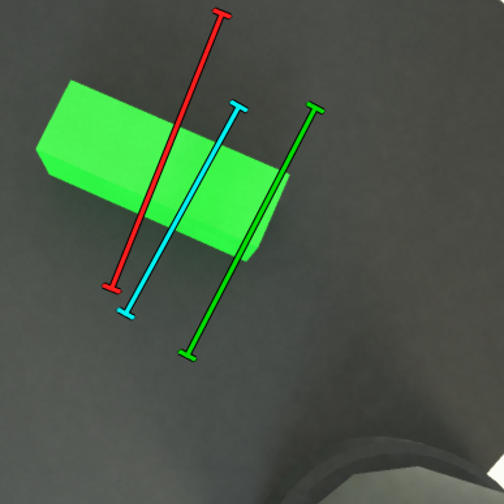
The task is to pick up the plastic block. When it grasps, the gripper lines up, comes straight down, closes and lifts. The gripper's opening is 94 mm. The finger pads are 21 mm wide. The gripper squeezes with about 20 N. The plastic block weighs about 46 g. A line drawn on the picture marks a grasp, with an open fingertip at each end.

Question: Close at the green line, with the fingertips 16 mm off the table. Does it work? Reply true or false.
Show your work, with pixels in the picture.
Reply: Open fingertips: [187, 355] and [315, 107]
Way in: clear.
The fingers overlap it by 10 mm from their tips.
Width at the pads: 24 mm
Once gripped, the pads press on it head-on.
Weight: about 46 g
Center of mass: [162, 174], 33 mm horizontally from the middle of where it's gripped
The pads can hold that.
Answer: true
